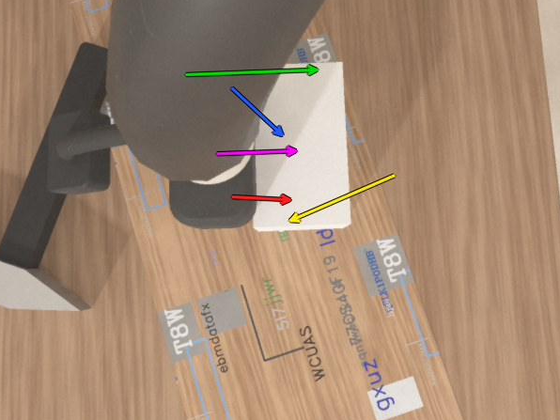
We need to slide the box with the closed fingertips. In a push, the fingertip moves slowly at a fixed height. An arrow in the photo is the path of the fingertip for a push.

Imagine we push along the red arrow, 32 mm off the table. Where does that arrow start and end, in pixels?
From (232, 196) to (289, 199)

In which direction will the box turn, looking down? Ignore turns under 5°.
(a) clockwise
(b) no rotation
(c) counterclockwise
c
